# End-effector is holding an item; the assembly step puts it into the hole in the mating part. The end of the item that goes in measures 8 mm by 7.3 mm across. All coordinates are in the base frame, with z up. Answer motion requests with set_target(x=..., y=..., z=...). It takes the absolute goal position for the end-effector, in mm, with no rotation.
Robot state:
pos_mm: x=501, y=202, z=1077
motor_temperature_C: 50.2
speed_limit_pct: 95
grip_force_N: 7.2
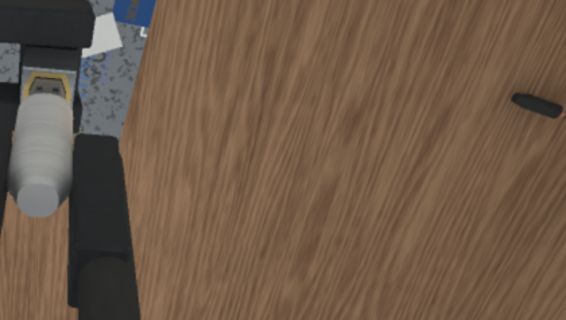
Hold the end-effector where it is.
set_target(x=501, y=202, z=1077)
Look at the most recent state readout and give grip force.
7.2 N
